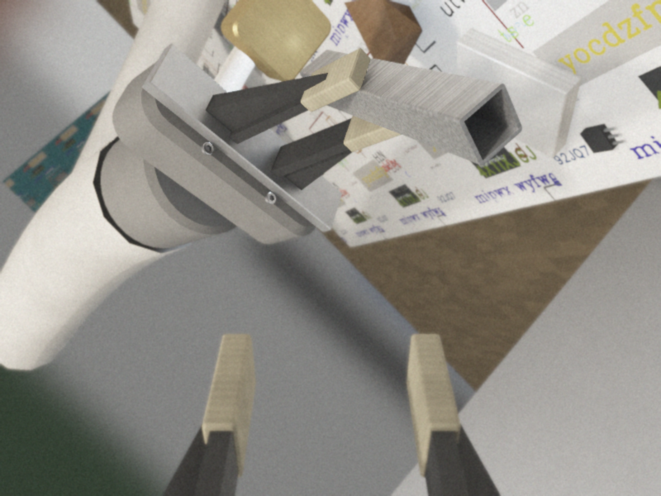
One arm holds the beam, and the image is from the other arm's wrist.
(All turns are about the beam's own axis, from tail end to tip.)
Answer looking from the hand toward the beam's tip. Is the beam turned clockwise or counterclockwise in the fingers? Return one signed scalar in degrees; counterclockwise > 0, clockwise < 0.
12
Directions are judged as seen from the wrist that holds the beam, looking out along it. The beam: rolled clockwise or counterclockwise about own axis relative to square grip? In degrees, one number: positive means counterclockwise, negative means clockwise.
12
